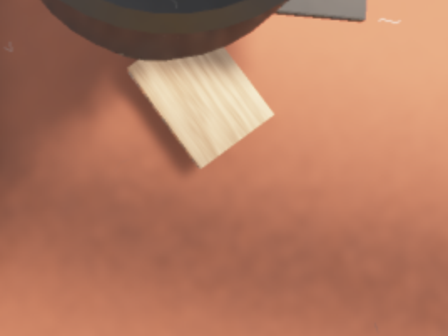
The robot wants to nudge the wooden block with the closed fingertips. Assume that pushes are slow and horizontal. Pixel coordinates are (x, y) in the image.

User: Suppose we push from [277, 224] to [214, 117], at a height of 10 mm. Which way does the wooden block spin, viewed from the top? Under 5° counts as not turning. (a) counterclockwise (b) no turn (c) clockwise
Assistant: b
